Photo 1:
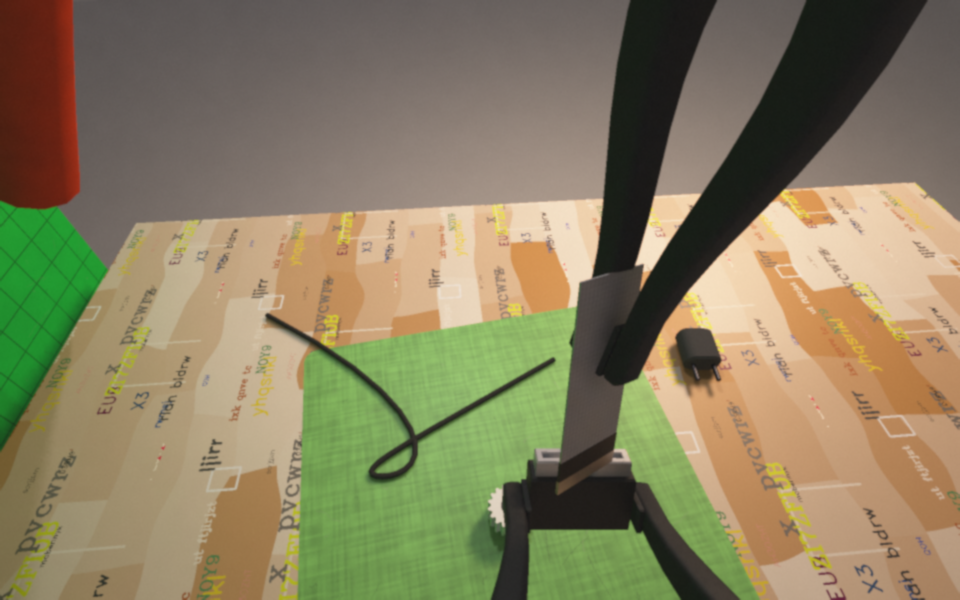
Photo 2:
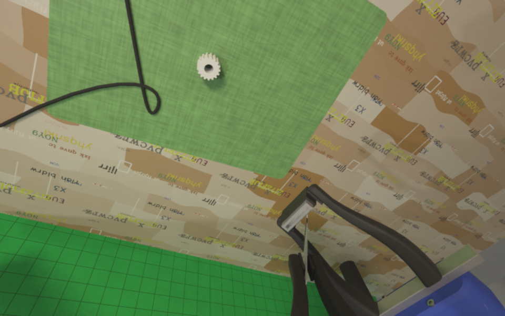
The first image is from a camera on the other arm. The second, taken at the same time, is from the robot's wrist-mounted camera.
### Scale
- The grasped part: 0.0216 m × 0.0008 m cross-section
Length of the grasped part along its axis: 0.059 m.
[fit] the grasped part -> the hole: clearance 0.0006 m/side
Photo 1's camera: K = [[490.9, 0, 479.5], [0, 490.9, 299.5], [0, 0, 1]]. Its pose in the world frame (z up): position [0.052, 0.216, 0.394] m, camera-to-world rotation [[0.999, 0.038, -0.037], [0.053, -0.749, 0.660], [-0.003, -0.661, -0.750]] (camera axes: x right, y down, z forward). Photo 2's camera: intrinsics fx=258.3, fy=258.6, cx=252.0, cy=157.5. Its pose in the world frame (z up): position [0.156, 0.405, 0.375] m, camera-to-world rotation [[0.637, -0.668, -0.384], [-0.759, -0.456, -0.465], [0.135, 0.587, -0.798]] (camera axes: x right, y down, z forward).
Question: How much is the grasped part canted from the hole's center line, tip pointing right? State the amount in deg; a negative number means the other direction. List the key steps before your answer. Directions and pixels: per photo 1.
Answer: Tip at (585, 476)
50 mm back along its center line: (608, 307)
If it were straight, that would be at (606, 304)
The difference has a component of 2.7 px right
At about 4.47 px/mm, that's 2.7 / 4.47 = 0.6 mm
Its tail end leans asin(0.6 / 50) = 1° that way, so its tip points left
Final answer: -1
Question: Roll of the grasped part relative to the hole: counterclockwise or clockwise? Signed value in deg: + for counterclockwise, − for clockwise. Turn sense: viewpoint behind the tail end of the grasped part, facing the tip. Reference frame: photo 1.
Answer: 36
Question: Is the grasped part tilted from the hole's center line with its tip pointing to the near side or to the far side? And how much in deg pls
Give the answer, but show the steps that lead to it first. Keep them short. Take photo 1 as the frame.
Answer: If it were straight, the grasped part would be seen about 50° from end-on
It's seen about 48° from end-on
Its tail end leans 50 - 48 = 2° to the near side, so its tip points to the far side
Final answer: Far side, 2°
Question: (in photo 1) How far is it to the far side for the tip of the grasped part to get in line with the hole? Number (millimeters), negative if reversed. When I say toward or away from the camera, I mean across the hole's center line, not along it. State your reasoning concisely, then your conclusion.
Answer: Photo 1: tip at (585, 476), hole at (582, 454)
Photo 2: tip at (305, 227), hole at (296, 218)
Let g be the gap along the axis, d the offset away from photo 1's camera, and s the offset to the right in photo 1
s ≈ 1.4 mm
In photo 1 it looks -5.4 mm out along the axis: 0.79 g + 0.61 d = -5.4
In photo 2 it looks 5.6 mm out along the axis: 0.52 g - 0.66 d - 0.55 s = 5.6
Solving: g = 0.4 mm, d = -9.3 mm
Final answer: 9.3
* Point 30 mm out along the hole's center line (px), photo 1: (593, 362)
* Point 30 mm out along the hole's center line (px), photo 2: (293, 244)
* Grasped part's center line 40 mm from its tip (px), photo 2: (305, 269)
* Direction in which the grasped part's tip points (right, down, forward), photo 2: [0.20, -0.33, 0.92]
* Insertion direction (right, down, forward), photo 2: [0.23, -0.31, 0.92]
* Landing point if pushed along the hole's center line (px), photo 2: (305, 227)
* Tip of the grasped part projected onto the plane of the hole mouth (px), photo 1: (584, 477)
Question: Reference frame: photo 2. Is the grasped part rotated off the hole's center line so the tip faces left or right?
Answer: Left
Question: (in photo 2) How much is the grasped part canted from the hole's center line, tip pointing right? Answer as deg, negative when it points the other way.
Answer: -2
